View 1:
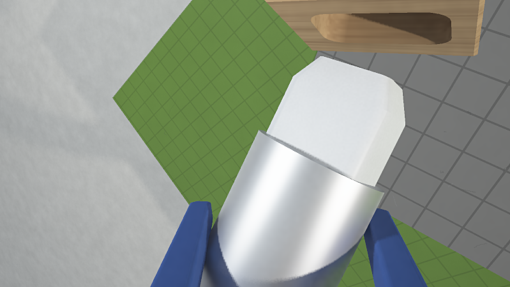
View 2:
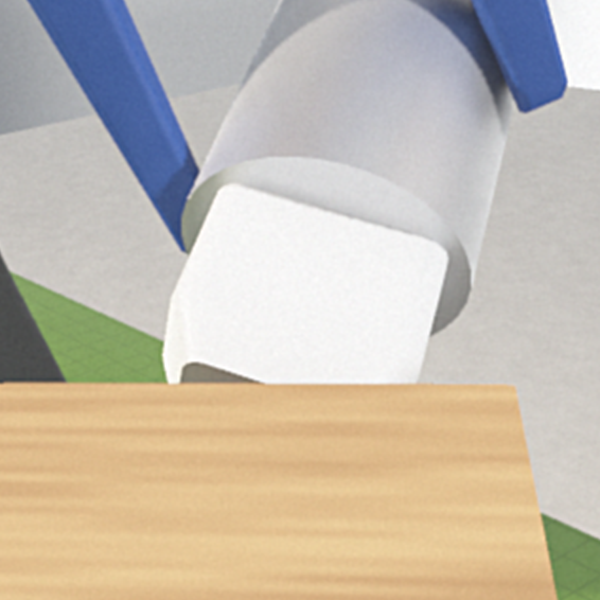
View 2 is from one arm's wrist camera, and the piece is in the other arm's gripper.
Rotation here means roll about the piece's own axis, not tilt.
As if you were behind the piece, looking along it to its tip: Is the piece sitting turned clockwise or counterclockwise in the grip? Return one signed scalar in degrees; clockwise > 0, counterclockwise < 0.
-32.3

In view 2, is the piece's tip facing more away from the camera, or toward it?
Toward

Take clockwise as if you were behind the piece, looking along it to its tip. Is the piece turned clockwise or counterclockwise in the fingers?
Counterclockwise

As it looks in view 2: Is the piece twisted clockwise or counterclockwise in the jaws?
Clockwise
